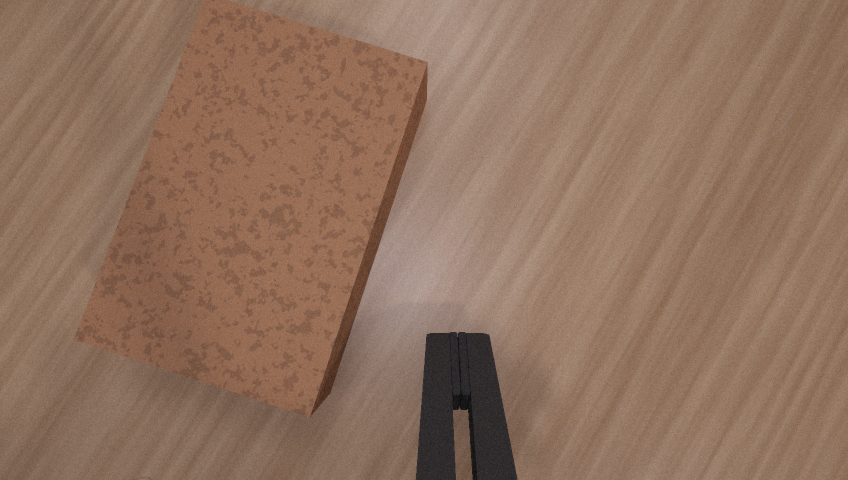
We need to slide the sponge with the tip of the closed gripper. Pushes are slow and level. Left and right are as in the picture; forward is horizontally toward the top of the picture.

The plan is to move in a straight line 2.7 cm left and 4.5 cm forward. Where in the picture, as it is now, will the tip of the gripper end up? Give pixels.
(362, 184)

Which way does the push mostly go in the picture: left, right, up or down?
up

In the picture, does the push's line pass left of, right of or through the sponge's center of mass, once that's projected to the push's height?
Right of it

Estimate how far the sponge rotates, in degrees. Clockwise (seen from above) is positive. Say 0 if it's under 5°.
-14
